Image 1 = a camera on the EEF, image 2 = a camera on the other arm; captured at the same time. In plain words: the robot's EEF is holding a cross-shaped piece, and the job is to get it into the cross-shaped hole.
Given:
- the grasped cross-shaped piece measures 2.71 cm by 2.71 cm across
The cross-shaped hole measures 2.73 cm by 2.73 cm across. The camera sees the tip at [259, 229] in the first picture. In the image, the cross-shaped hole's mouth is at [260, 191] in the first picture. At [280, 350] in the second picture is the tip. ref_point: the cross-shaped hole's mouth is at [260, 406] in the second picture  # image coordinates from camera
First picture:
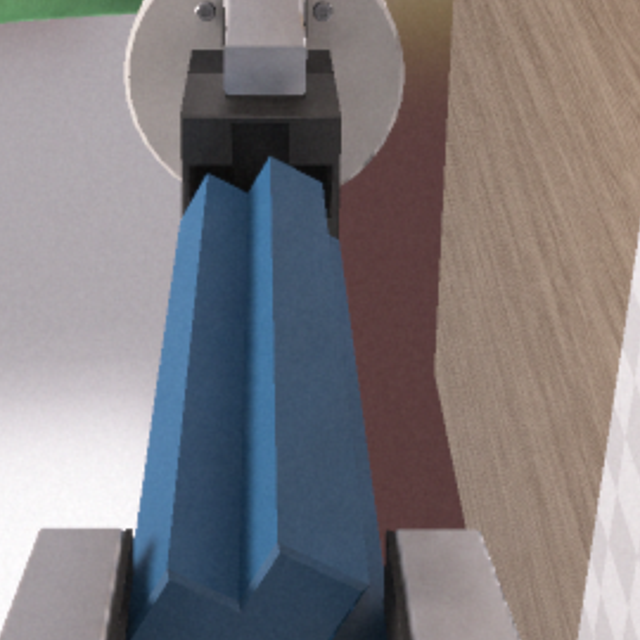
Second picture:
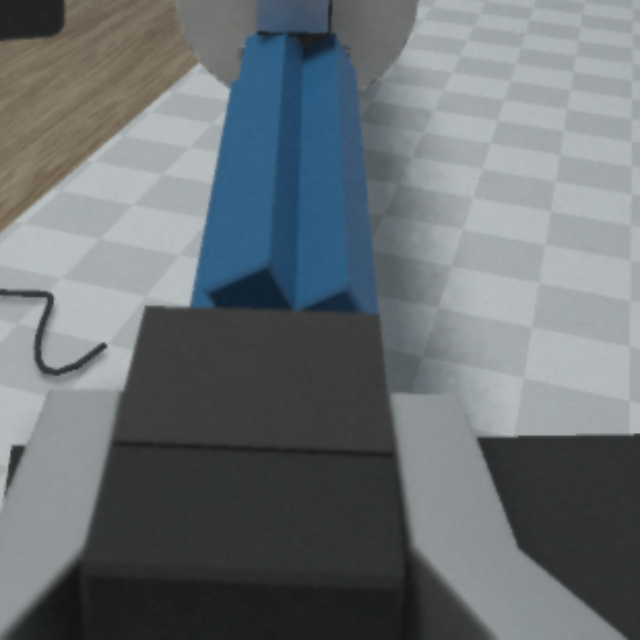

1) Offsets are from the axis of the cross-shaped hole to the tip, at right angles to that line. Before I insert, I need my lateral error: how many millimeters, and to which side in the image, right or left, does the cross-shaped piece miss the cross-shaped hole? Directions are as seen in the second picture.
2.2 mm, right

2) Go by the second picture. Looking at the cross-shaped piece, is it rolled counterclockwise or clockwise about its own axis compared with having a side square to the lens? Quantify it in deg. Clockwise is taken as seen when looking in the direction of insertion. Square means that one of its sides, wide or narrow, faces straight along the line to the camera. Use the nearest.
30° clockwise

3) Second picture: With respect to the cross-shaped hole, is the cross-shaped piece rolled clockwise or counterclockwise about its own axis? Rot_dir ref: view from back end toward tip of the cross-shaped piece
clockwise

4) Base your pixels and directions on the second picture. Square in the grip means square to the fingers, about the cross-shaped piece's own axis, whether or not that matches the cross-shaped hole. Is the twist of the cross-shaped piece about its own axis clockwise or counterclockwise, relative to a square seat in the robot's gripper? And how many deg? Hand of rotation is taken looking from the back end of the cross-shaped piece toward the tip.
29° clockwise

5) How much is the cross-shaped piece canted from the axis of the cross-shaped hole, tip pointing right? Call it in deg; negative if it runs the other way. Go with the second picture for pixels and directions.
0
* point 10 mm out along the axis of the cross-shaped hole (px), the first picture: [260, 212]
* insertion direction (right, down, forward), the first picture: [0.01, -0.31, 0.95]
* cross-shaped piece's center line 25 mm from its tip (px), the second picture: [284, 262]
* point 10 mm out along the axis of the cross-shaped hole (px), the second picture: [263, 362]
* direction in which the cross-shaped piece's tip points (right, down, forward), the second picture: [-0.05, 0.33, -0.94]
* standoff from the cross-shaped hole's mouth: 12.8 mm
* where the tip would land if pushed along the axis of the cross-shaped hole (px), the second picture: [277, 406]
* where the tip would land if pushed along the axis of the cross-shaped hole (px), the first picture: [259, 202]

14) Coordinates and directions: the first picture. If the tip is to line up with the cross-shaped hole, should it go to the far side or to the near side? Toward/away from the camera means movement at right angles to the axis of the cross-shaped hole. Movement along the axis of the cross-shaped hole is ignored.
near side

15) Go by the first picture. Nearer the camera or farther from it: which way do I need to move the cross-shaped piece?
Nearer the camera.
